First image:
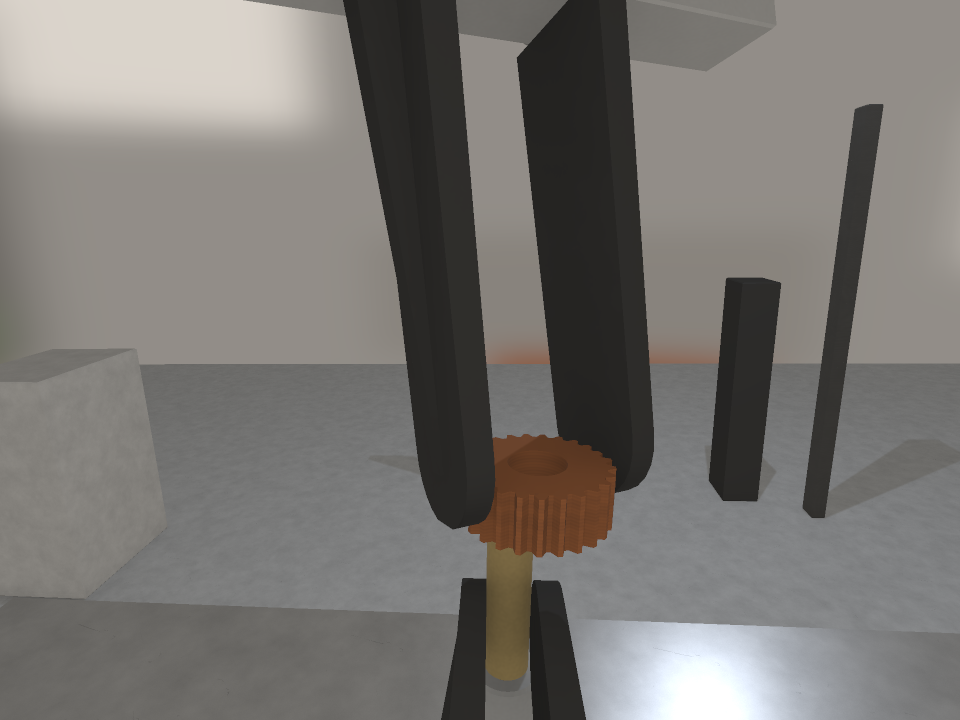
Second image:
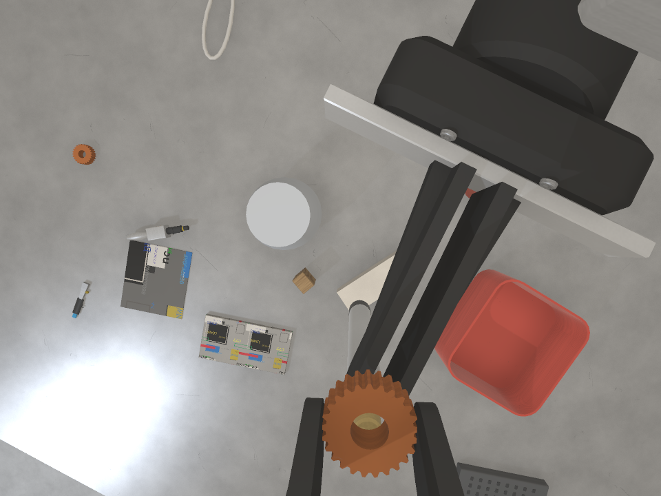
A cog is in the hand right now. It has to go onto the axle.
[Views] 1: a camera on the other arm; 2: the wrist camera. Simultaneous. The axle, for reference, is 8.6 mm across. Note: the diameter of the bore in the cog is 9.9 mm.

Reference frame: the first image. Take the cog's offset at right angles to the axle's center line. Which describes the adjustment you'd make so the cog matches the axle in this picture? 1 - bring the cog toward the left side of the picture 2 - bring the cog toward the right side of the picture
1

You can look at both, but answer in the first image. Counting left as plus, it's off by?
-4.2 mm

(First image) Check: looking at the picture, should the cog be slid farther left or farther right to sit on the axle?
Farther left

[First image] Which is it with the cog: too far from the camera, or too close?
Too close to the camera, 7.0 mm.

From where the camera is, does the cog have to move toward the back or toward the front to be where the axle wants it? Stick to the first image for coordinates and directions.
back
